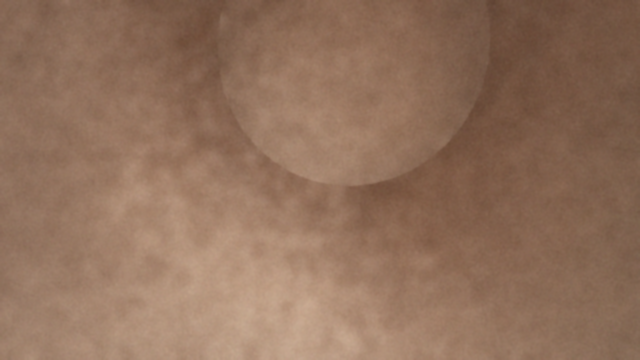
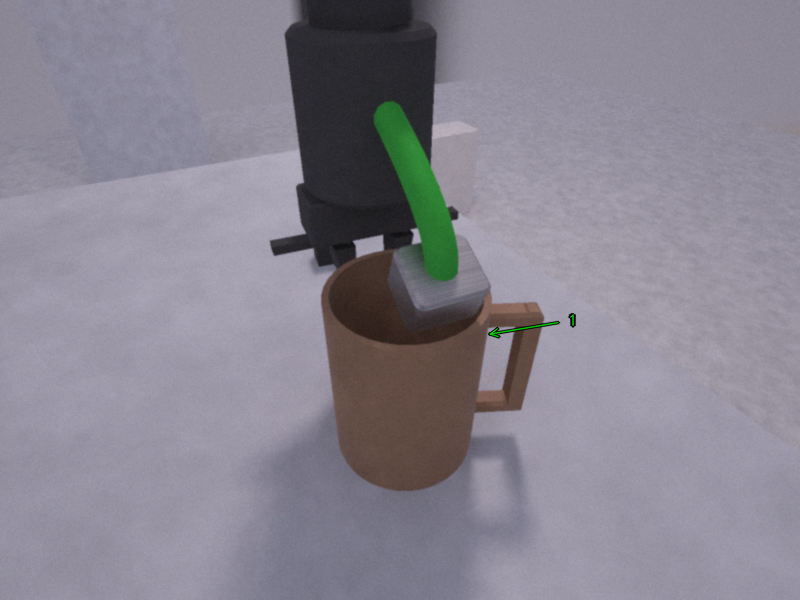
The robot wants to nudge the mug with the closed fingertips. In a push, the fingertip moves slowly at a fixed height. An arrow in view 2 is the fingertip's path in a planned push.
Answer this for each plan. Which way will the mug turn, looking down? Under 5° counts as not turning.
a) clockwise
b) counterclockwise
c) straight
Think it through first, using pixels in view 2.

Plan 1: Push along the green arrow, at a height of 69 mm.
Center of mass: (416, 378)
Path: (558, 322) to (490, 334)
The line of the push goes through the center of mass.
That leaves almost no lever to turn it.
Answer: c
